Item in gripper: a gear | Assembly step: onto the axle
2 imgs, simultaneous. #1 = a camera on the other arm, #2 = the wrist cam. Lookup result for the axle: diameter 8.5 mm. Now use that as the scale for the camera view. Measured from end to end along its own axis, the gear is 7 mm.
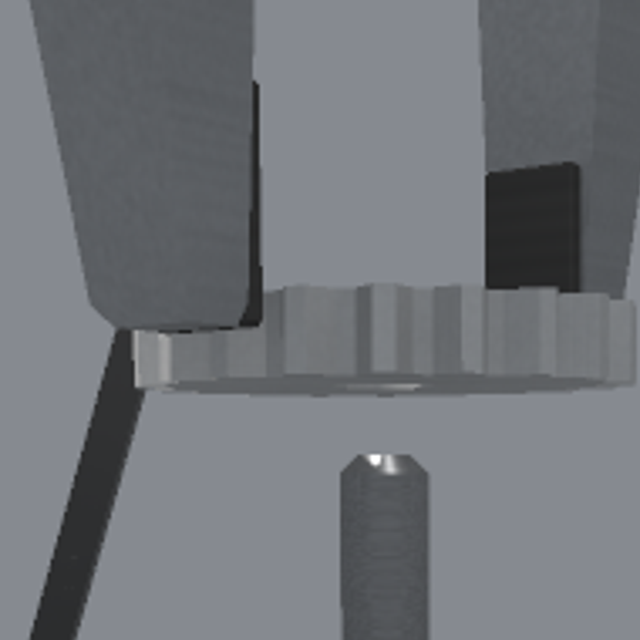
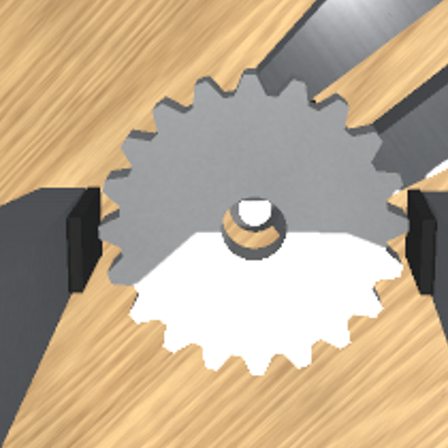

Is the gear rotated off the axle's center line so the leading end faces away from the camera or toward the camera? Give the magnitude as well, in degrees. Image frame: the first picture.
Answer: 0 degrees
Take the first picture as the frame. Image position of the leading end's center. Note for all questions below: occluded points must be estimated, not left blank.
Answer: (386, 386)
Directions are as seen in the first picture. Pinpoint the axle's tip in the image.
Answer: (383, 455)
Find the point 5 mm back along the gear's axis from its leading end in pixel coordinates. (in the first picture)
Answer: (385, 332)
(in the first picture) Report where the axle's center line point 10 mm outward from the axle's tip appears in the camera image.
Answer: (382, 347)
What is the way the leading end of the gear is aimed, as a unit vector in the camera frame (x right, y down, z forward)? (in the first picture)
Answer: [0.01, 0.99, 0.13]
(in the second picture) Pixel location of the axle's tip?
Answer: (254, 209)
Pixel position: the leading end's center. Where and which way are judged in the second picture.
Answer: (254, 217)
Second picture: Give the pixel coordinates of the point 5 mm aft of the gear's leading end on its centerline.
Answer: (254, 225)
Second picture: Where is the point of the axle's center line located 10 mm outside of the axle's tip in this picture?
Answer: (254, 225)
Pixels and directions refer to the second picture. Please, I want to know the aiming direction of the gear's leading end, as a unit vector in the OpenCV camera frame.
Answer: [-0.02, -0.24, 0.97]
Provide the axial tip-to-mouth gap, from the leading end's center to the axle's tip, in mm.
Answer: 6.4
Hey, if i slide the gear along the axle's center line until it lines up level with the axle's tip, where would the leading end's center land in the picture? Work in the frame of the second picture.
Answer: (254, 207)
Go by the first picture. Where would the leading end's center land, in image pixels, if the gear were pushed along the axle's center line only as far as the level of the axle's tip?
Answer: (386, 455)
